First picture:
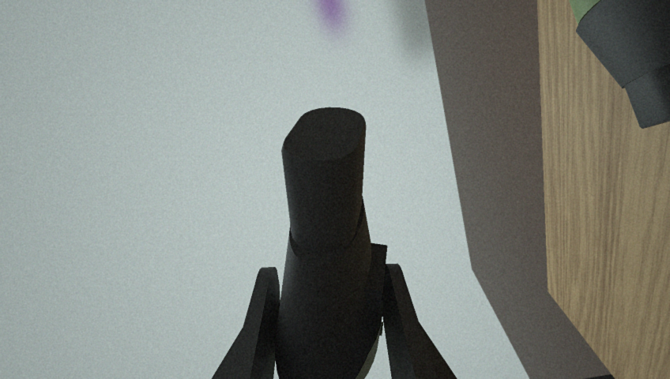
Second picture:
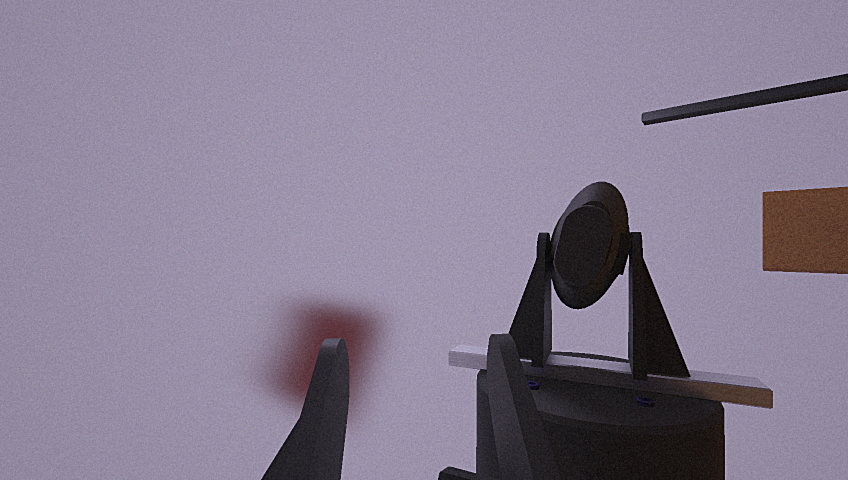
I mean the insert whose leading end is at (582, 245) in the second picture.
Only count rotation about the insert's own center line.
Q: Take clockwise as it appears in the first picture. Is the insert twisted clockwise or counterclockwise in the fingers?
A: Clockwise

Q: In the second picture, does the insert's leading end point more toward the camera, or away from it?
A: Toward
